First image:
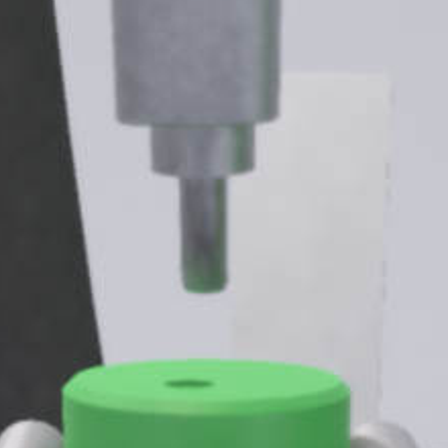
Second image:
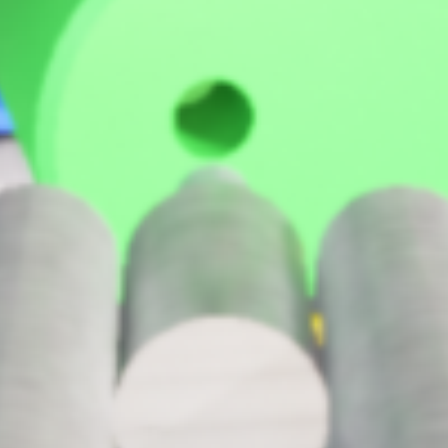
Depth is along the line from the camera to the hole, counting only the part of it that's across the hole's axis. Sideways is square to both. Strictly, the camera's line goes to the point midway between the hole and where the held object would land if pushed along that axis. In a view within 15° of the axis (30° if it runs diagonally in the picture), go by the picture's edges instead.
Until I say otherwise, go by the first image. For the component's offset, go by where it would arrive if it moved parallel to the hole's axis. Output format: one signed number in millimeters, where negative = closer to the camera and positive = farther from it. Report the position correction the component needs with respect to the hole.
2

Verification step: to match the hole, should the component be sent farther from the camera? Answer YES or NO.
YES

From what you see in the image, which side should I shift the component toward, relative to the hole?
The left

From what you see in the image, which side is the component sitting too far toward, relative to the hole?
The right

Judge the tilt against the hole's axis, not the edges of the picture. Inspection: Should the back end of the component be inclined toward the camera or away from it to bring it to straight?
The back end should be inclined 10° away from the camera.

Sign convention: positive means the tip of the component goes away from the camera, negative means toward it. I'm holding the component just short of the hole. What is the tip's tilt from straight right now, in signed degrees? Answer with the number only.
10
